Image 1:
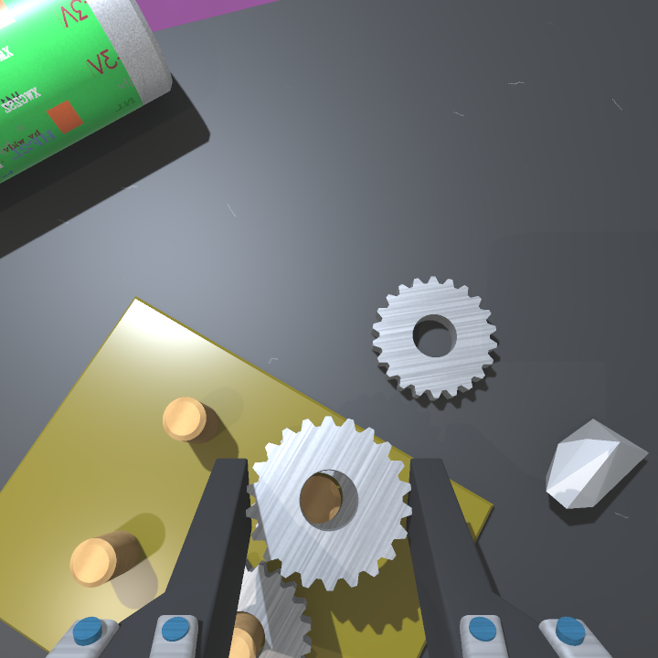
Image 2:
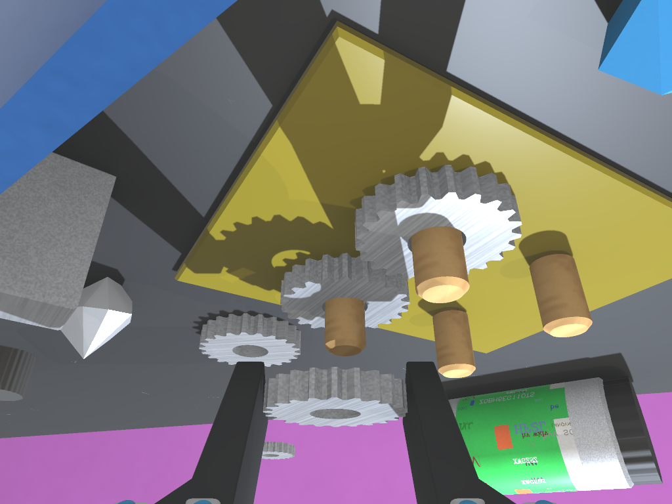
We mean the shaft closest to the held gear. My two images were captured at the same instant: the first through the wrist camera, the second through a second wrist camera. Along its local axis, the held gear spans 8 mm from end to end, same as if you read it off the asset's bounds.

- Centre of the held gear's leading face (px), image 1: (328, 499)
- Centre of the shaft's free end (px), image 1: (318, 500)
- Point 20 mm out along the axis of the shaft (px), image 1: (316, 504)
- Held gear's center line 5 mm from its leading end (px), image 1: (328, 499)
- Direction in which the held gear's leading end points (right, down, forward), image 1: [-0.01, 0.27, 0.96]
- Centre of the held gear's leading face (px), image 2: (335, 386)
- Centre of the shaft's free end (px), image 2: (345, 350)
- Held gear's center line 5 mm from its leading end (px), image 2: (335, 403)
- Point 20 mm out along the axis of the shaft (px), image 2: (345, 416)
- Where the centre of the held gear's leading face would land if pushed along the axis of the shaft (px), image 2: (335, 351)
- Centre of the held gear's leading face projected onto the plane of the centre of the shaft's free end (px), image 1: (328, 497)

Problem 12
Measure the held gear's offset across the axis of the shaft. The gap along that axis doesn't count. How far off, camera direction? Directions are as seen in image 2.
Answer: 0.8 mm too far from the camera.

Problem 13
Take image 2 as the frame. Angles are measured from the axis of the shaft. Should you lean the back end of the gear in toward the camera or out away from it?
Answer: toward

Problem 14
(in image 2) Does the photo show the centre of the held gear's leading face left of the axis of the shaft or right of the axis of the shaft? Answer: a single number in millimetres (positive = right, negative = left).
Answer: -3.1

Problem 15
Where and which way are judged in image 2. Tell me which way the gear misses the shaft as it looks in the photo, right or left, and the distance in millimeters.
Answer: Left, 3.1 millimeters
